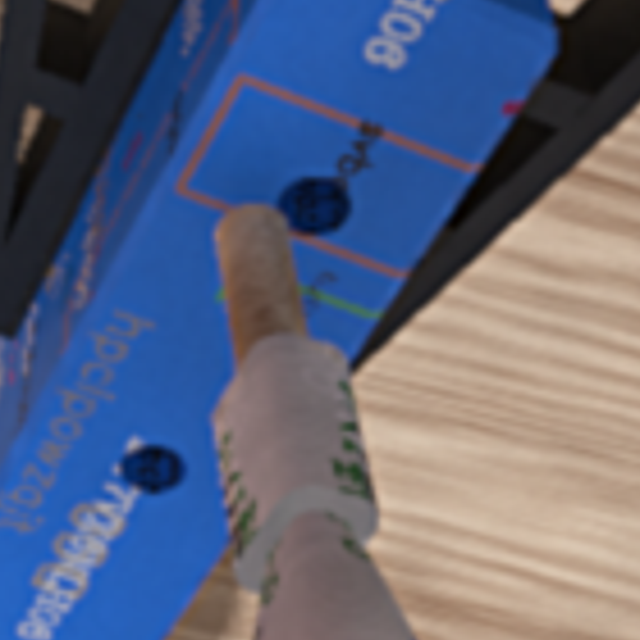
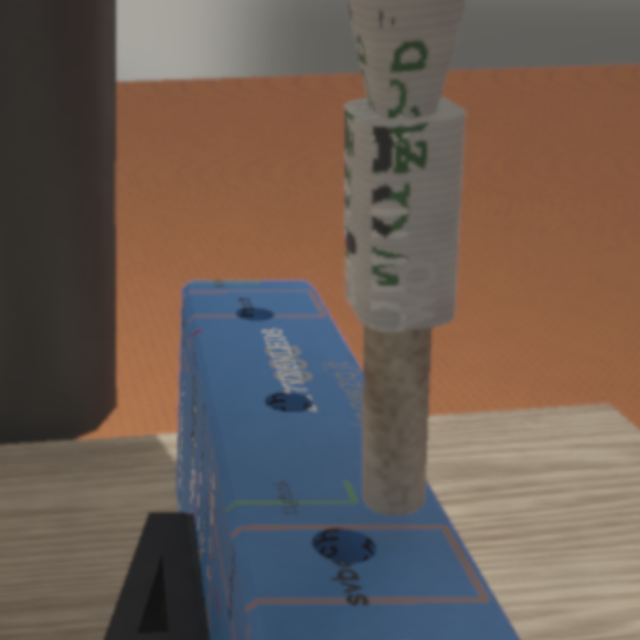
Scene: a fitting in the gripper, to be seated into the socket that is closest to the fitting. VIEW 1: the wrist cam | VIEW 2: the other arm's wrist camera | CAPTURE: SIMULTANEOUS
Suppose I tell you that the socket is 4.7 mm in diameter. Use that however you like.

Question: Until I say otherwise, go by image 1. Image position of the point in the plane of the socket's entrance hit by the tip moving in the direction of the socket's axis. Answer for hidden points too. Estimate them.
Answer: [252, 202]

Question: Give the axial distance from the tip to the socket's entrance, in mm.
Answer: 3.2

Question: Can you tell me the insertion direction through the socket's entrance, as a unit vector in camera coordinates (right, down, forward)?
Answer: [0.10, -0.66, 0.75]

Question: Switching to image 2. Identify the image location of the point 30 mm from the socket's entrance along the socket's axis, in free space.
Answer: [394, 133]

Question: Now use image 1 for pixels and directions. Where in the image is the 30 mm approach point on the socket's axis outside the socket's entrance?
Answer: [314, 527]

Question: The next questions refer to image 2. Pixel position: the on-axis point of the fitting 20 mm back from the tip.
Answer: [399, 242]

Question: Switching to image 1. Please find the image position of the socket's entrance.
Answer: [314, 207]

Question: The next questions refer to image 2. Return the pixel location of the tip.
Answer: [393, 499]

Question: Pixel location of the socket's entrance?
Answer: [343, 545]

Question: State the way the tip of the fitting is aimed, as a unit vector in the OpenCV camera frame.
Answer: [0.12, 0.87, 0.47]

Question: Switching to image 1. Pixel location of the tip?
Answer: [251, 231]

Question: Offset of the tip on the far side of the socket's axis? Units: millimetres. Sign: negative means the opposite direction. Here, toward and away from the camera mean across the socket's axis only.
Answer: -0.4

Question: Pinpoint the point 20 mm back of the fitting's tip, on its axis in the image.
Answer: [288, 442]

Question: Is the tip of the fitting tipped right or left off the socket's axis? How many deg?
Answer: 7° left

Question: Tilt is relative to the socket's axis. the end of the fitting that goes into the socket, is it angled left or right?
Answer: left

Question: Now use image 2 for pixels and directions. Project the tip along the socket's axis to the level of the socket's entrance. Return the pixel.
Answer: [388, 535]

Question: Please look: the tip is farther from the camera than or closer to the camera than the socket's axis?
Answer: Farther

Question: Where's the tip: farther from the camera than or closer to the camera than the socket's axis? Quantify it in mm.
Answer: 2.4 mm farther
